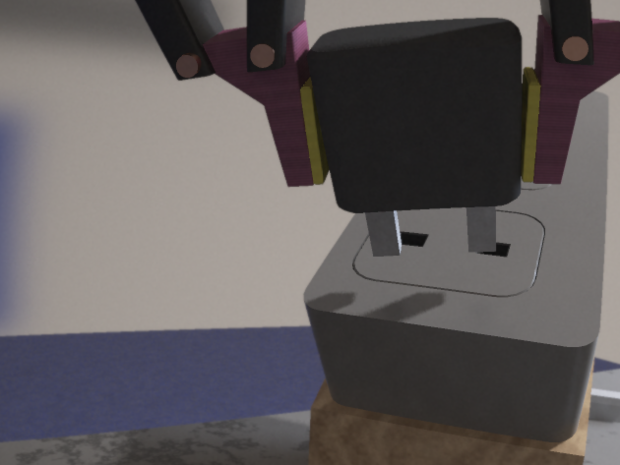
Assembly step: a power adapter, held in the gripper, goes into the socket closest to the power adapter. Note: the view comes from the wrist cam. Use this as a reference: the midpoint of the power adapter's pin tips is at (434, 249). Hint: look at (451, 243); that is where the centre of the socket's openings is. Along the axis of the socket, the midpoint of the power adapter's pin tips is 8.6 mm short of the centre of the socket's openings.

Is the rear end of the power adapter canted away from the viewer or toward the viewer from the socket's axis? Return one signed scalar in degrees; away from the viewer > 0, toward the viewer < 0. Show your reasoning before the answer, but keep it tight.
If it were straight, the power adapter would be seen about 54° from end-on
It's seen about 52° from end-on
Its rear end leans 54 - 52 = 2° toward the viewer, so its tip points away from the viewer
Answer: -2
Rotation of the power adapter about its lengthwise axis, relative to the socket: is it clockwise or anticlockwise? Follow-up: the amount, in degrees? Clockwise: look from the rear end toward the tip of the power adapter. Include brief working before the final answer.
Across its tip, its midline runs from (374, 252) to (495, 247)
Matched to the socket, that would run from (377, 244) to (494, 256)
So it's rolled about 13° anticlockwise
Answer: Anticlockwise, 13°
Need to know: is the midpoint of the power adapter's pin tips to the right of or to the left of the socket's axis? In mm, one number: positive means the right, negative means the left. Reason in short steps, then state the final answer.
Tip at (434, 249), socket at (451, 243)
Gap along the axis ≈ 8.6 mm
Pushed straight in, it lands at (436, 278)
Its miss has a component of 16.8 px to the left
Scale that way ≈ 3.99 px/mm
Offset = 16.8 / 3.99 = 4.2 mm
Answer: -4.2
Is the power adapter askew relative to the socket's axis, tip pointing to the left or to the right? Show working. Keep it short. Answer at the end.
Tip at (434, 249)
50 mm back along its center line: (414, 40)
If it were straight, that would be at (423, 37)
The difference has a component of 9.4 px to the left
At about 5.44 px/mm, that's 9.4 / 5.44 = 1.7 mm
Its rear end leans asin(1.7 / 50) = 2° that way, so its tip points to the right
Answer: Right
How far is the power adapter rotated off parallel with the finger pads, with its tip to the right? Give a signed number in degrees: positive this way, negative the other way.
3
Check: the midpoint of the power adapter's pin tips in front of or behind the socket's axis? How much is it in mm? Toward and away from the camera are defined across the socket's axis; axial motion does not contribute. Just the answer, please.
In front, 14.3 mm
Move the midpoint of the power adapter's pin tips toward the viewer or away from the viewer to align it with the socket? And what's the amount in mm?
Away, 14.3 mm
